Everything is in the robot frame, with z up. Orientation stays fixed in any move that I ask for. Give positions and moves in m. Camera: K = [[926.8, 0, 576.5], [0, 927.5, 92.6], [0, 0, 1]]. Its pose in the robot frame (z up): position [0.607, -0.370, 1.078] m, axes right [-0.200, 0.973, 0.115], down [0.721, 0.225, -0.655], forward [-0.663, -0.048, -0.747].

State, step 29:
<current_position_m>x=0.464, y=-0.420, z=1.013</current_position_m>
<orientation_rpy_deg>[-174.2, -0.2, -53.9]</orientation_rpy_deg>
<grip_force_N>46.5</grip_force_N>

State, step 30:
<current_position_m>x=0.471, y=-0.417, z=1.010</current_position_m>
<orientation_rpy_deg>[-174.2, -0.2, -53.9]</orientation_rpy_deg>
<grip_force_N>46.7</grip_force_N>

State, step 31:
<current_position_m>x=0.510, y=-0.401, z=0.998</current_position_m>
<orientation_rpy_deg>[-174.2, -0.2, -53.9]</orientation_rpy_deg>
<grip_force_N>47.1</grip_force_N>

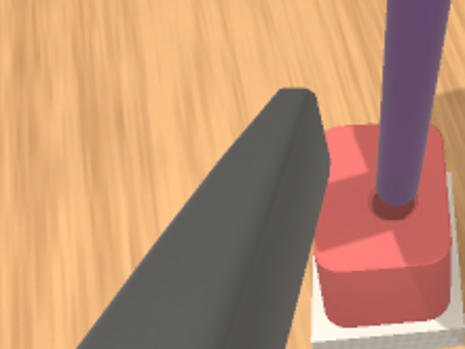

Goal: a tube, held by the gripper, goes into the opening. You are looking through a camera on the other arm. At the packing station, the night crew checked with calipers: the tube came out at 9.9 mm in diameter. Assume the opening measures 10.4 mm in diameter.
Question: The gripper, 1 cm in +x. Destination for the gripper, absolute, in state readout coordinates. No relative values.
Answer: x=0.520, y=-0.401, z=0.998
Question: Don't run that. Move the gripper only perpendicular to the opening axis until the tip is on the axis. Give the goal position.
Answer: x=0.506, y=-0.404, z=0.998
